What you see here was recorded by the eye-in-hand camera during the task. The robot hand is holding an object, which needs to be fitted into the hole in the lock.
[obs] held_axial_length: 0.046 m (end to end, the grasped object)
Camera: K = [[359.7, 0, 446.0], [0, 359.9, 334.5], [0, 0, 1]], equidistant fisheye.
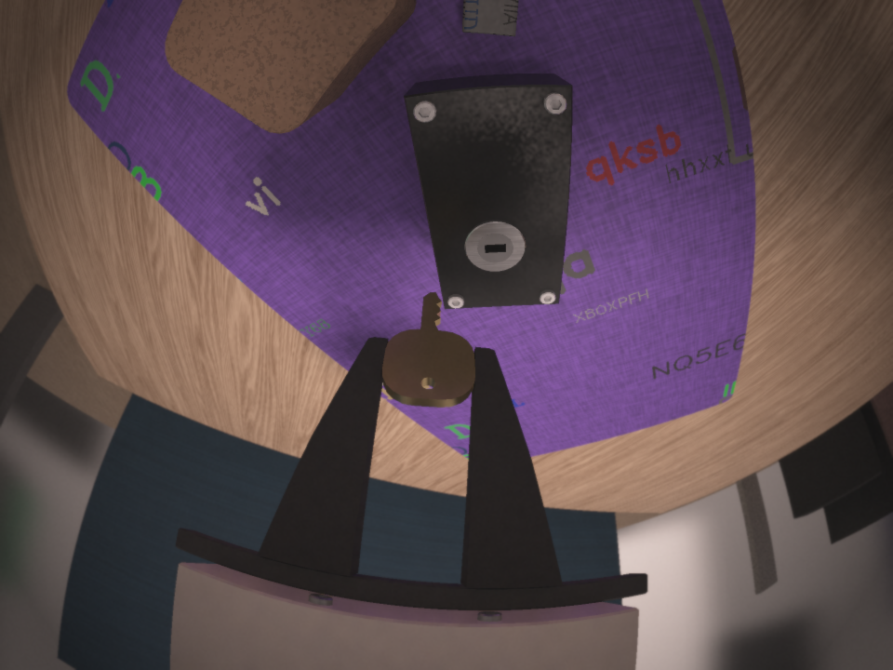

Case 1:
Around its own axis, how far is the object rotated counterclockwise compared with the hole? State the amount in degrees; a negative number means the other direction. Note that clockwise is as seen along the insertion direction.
-12
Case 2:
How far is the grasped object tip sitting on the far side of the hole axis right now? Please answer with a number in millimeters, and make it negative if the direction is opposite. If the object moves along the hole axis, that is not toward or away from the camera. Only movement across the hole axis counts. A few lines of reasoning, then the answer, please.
Tip at (433, 295), hole at (495, 248)
Gap along the axis ≈ 10.7 mm
Pushed straight in, it lands at (435, 276)
Its miss has a component of 29.8 px to the far side
Scale that way ≈ 2.18 px/mm
Offset = 29.8 / 2.18 = 13.7 mm
So: 13.7
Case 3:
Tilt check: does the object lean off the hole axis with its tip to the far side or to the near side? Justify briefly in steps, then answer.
Tip at (433, 295)
30 mm back along its center line: (429, 358)
If it were straight, that would be at (424, 363)
The difference has a component of 4.9 px to the near side
At about 2.03 px/mm, that's 4.9 / 2.03 = 2.4 mm
Its back end leans asin(2.4 / 30) = 5° that way, so its tip points to the far side
So: far side
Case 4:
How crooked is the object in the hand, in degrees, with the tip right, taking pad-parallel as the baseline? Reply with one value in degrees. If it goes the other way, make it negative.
-2
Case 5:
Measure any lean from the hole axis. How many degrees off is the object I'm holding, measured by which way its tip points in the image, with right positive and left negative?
-3°
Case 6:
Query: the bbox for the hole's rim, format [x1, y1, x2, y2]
[484, 243, 506, 253]
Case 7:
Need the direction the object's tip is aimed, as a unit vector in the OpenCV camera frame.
[0.01, -0.70, 0.72]
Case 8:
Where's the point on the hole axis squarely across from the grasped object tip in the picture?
(496, 267)
